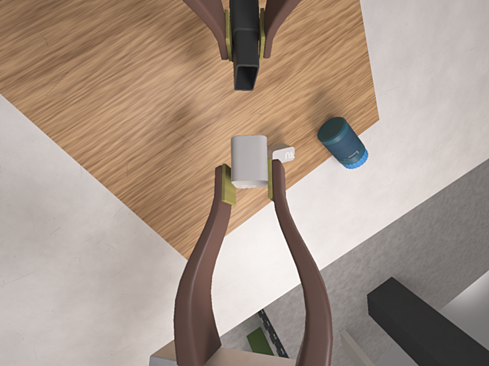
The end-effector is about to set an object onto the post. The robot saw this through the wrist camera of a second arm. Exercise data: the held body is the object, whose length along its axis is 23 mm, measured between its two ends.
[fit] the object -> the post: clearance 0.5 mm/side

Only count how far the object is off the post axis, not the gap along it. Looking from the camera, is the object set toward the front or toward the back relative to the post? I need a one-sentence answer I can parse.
It is set toward the front.
